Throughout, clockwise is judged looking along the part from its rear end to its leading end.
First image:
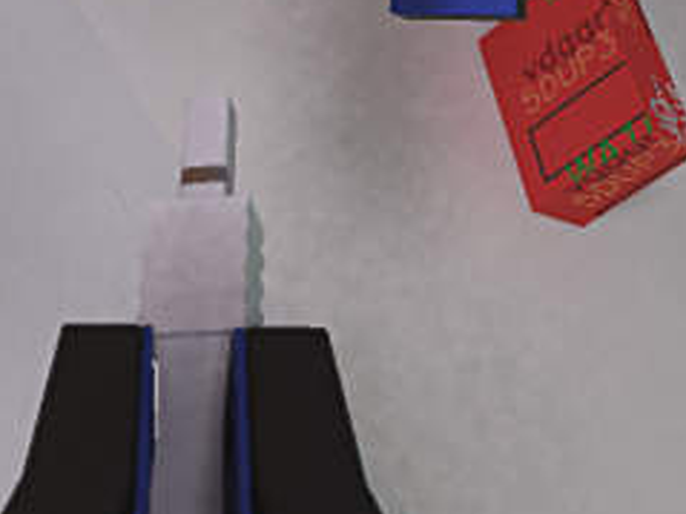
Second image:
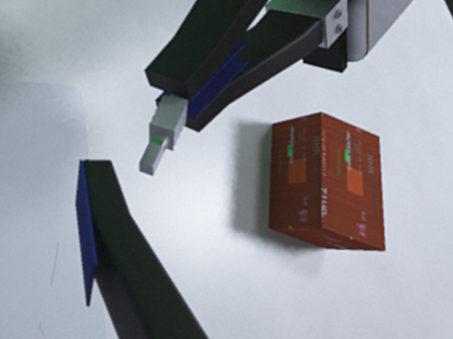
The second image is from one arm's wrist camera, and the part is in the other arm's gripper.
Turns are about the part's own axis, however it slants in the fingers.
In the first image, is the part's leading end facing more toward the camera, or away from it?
away
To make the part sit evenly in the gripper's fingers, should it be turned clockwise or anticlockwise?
clockwise
